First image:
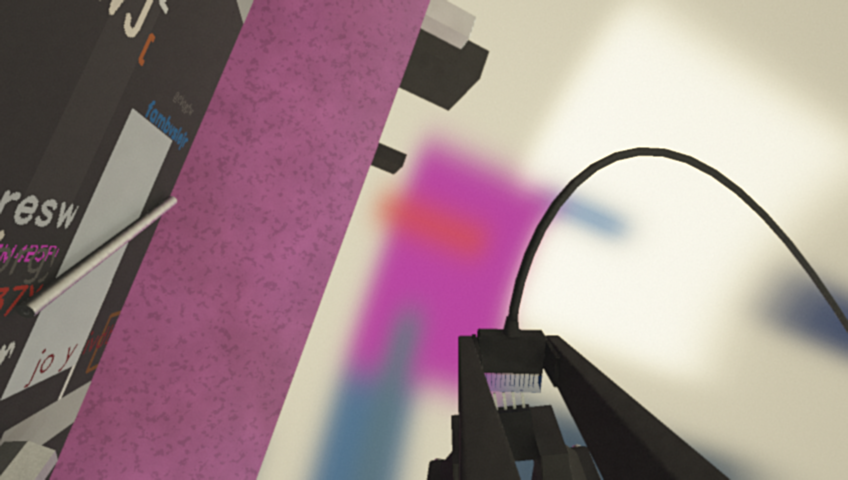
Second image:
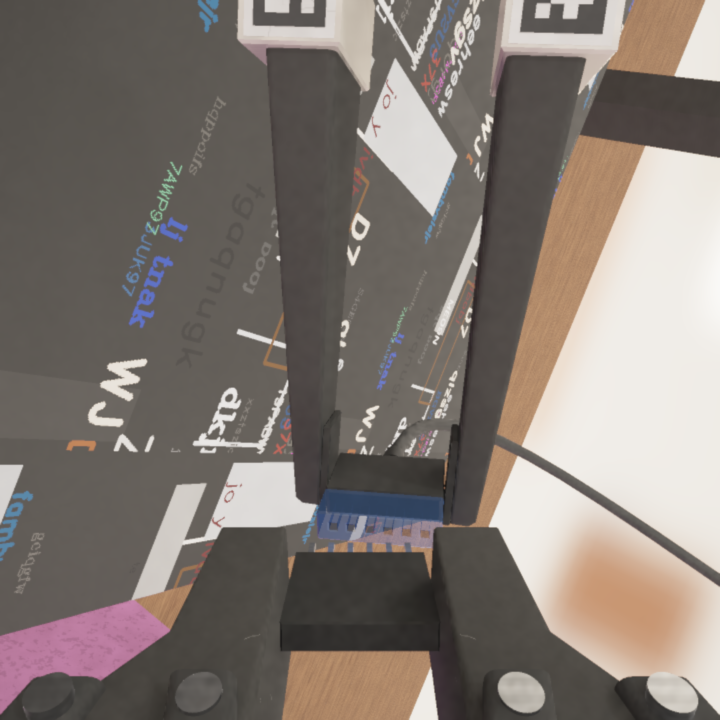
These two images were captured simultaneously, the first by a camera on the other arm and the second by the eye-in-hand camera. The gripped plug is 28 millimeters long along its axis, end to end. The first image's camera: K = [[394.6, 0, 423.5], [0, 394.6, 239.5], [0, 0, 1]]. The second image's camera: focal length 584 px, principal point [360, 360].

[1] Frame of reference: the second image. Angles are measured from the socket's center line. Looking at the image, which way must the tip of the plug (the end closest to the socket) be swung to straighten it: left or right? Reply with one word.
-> right
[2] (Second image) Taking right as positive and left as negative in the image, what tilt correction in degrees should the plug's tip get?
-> 6.6°
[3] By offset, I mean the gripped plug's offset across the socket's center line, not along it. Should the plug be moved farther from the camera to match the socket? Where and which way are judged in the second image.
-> No
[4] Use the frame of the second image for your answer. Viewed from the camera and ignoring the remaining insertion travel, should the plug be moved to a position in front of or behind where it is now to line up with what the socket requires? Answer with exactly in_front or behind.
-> in_front
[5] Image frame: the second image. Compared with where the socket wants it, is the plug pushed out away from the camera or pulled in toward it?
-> Pushed out
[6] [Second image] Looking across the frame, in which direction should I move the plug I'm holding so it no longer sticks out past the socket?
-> To the right.
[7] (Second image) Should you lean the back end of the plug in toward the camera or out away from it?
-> away
